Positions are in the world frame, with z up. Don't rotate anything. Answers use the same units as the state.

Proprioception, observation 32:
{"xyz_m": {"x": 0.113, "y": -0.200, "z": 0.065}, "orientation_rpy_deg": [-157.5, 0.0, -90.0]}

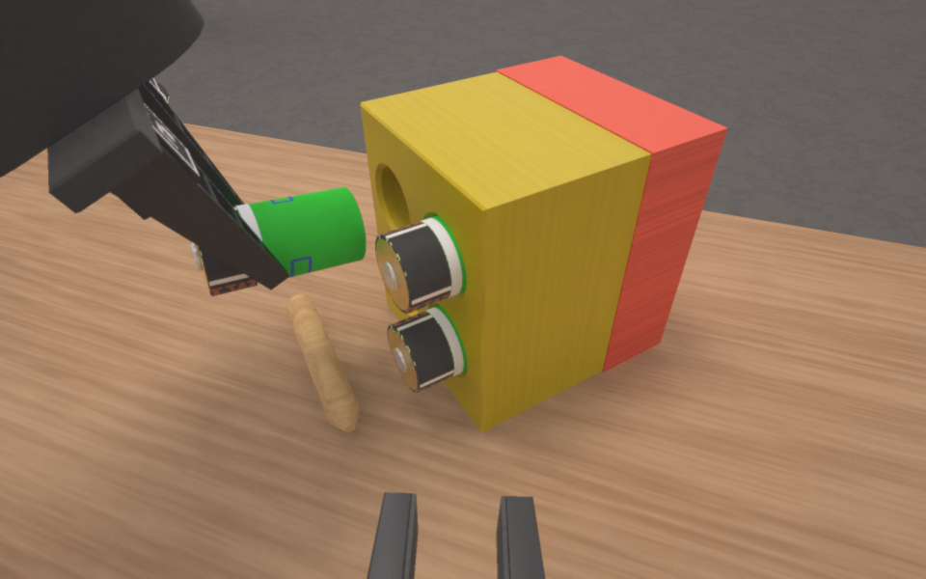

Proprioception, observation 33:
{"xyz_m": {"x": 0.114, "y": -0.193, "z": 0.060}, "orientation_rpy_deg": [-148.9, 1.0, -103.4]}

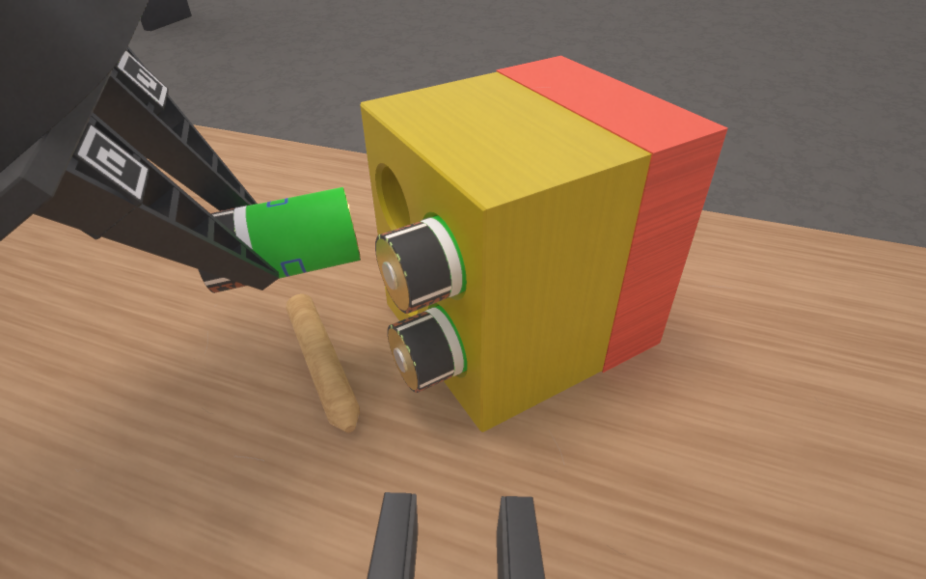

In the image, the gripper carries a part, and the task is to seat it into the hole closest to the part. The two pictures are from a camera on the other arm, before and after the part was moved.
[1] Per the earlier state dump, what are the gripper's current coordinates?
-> {"x": 0.114, "y": -0.193, "z": 0.060}
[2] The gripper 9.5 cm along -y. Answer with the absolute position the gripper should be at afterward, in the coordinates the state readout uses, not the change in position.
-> {"x": 0.114, "y": -0.288, "z": 0.060}
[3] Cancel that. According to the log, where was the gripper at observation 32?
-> {"x": 0.113, "y": -0.200, "z": 0.065}
